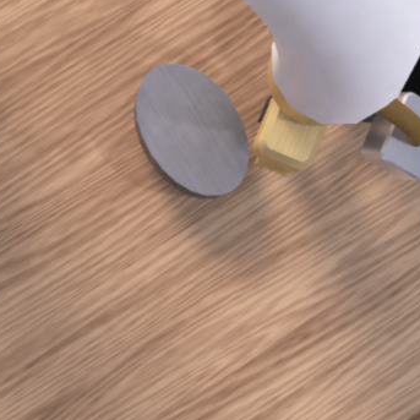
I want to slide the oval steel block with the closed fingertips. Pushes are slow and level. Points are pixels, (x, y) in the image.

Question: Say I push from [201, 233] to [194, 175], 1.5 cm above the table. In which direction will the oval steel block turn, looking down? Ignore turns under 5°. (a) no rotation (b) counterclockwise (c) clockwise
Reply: a
